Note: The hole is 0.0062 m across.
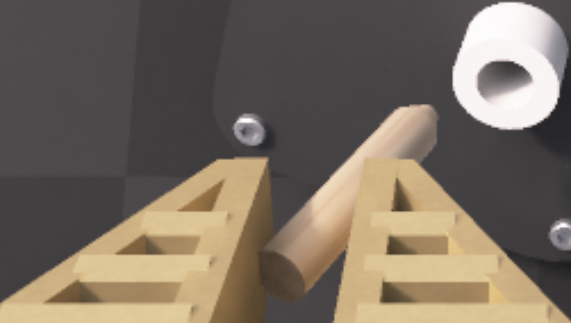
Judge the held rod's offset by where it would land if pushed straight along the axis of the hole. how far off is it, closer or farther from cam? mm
farther, 2 mm
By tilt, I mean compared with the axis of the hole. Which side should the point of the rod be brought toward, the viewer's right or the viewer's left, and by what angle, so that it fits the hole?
The viewer's left, 15°
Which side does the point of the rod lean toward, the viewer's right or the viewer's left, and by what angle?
The viewer's right, 15°
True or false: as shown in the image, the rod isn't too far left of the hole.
False
